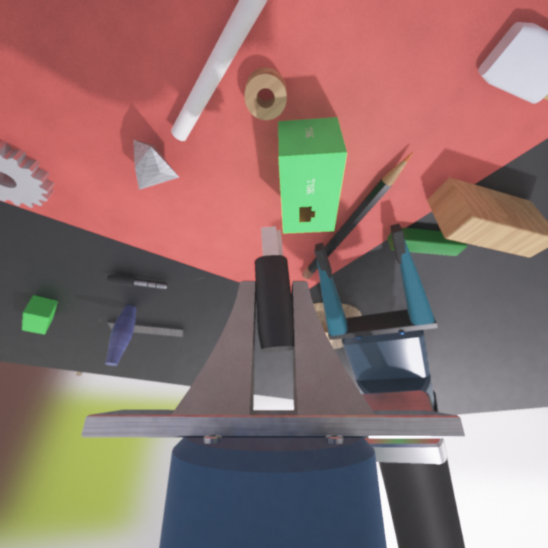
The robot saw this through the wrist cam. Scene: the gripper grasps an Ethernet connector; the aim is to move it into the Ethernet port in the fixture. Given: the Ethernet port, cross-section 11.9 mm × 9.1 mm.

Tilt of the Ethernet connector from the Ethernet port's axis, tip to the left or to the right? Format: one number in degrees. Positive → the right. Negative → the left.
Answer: -4
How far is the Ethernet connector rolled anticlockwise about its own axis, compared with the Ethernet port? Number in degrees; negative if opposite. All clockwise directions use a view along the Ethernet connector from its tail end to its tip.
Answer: -4
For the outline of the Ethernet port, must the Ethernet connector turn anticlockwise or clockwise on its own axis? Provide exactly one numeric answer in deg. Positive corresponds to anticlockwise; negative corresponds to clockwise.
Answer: 4
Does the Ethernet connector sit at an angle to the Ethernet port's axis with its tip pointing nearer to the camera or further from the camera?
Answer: nearer
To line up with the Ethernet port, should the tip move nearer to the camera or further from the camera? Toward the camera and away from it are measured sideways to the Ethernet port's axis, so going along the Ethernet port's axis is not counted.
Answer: further
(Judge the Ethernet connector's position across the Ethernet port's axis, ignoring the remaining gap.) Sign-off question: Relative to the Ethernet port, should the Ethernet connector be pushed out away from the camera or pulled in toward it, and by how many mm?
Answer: Out away from the camera, 14.8 mm
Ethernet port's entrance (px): (305, 214)
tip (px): (268, 233)
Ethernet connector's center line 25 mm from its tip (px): (272, 284)
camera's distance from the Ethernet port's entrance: 15.1 cm
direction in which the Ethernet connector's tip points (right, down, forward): [-0.08, -0.90, 0.42]
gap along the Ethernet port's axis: 26.3 mm
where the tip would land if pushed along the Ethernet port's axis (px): (269, 195)
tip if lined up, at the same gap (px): (308, 251)
